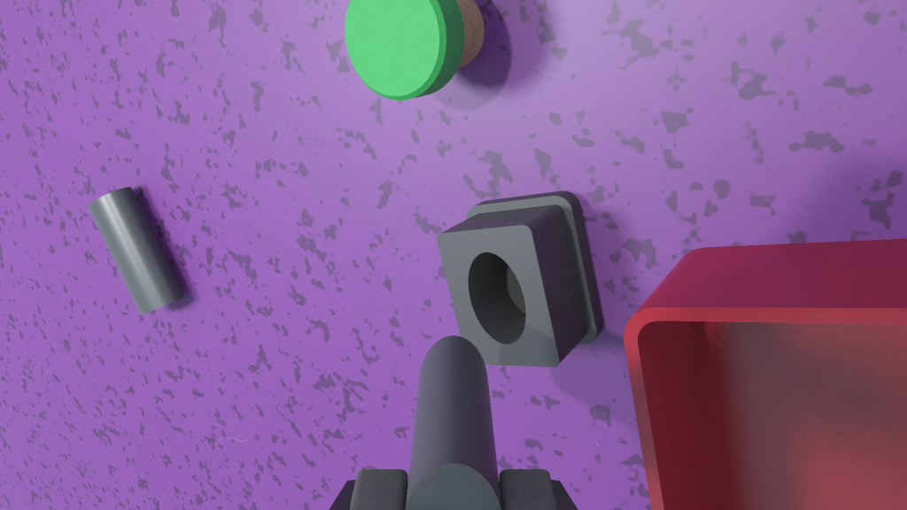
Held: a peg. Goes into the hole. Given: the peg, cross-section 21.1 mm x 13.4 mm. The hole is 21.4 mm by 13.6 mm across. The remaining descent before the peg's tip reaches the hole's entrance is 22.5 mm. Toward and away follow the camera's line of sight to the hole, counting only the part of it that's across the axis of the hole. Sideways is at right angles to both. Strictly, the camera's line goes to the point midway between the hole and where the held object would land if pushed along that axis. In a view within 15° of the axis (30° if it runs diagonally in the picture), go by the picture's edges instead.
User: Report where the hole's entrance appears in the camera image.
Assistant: (496, 299)

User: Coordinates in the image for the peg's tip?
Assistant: (453, 386)

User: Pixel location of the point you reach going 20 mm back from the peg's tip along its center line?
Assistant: (453, 442)

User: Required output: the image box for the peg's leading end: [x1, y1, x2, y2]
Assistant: [419, 336, 487, 434]

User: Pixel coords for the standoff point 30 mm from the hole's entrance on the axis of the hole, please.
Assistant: (416, 359)

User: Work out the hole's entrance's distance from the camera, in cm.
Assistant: 15.0 cm

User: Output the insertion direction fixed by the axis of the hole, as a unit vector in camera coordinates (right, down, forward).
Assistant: [0.53, -0.32, 0.78]

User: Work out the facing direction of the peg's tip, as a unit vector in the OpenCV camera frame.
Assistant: [0.00, -0.28, 0.96]

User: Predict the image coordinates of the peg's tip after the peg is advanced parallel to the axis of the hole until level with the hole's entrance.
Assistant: (508, 338)

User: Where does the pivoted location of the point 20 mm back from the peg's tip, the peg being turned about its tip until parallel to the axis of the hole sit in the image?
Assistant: (390, 441)

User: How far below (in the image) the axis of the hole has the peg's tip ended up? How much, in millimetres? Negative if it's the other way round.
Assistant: +8.2

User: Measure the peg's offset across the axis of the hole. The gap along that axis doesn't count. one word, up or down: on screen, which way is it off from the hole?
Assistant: down

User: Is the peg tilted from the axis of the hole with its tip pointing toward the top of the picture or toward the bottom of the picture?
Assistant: up

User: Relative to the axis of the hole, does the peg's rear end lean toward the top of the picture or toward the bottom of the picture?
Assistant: down

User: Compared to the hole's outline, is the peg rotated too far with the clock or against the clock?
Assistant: with

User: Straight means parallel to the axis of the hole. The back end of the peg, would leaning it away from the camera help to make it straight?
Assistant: Yes

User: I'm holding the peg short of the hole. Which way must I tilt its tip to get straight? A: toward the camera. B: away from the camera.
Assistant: A
